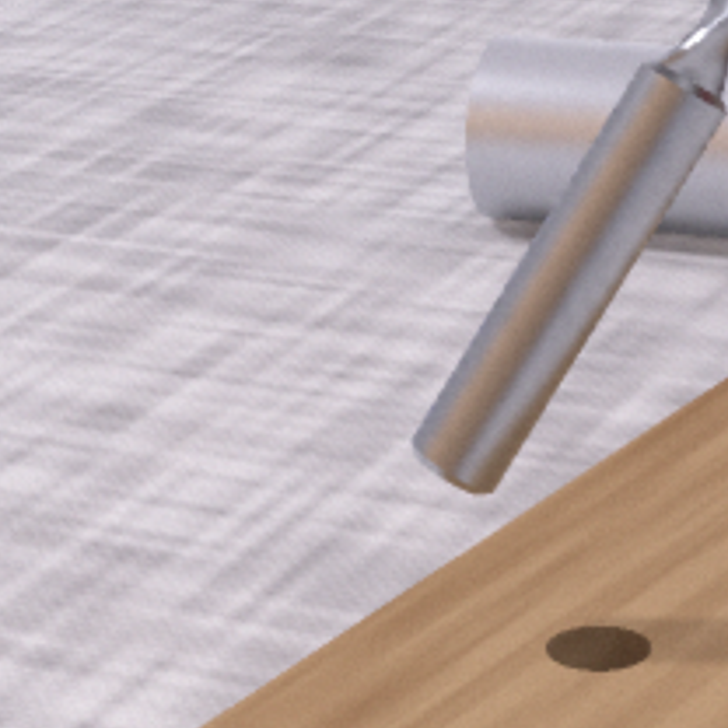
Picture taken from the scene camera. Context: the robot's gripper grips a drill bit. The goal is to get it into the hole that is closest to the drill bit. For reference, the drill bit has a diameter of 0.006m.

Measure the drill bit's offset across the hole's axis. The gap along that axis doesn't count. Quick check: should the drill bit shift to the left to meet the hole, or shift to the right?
It should shift to the right.
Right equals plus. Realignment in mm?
9 mm
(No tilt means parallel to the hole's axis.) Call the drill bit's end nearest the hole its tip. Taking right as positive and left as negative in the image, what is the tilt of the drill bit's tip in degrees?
-33°
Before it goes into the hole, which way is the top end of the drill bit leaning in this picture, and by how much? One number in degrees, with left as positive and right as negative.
-33°
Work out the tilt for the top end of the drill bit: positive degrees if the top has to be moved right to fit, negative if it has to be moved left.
-33°
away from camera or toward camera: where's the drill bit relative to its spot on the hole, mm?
away from camera, 4 mm
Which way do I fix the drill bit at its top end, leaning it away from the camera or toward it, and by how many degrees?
Toward the camera, 12°
